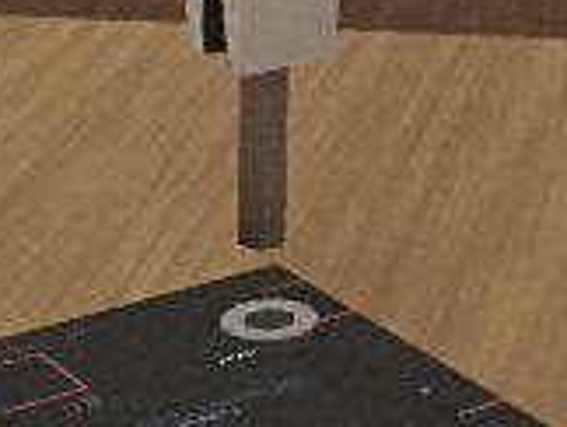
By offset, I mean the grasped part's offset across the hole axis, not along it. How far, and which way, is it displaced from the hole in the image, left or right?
0.9 mm left

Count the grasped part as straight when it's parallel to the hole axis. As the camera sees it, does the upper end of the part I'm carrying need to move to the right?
No

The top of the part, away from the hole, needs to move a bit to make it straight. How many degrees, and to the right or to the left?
2.4° to the left

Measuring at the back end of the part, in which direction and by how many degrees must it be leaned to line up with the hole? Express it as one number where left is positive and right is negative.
+2.4°

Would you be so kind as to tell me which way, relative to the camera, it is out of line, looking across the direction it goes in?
Away from the camera
